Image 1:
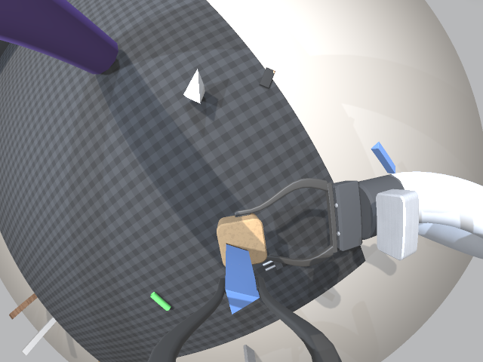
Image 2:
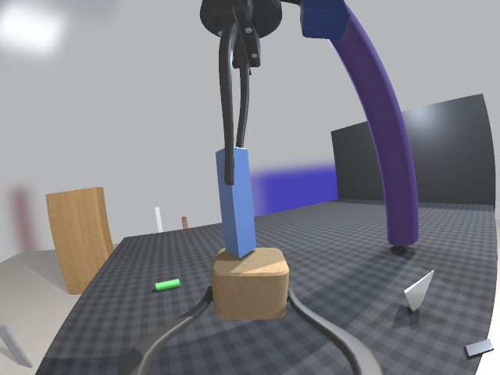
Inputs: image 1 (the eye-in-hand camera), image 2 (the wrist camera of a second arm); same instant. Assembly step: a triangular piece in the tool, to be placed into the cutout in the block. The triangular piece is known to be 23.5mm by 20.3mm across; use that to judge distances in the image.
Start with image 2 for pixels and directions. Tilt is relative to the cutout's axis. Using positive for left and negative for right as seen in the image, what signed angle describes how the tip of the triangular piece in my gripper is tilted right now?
-5°
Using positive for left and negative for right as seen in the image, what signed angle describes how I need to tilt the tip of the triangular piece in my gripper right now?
5°
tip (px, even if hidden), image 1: (234, 253)
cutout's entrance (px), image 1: (234, 252)
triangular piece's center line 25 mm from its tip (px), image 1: (235, 265)
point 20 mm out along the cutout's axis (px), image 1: (235, 260)
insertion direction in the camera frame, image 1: [-0.07, 0.00, 1.00]
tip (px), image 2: (240, 252)
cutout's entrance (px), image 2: (240, 253)
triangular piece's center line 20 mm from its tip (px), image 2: (237, 225)
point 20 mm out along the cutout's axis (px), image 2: (240, 227)
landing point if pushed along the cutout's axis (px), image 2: (240, 253)
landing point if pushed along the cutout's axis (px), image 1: (234, 252)
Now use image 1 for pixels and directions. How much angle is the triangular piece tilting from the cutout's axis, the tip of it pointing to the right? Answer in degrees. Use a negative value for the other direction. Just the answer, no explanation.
1
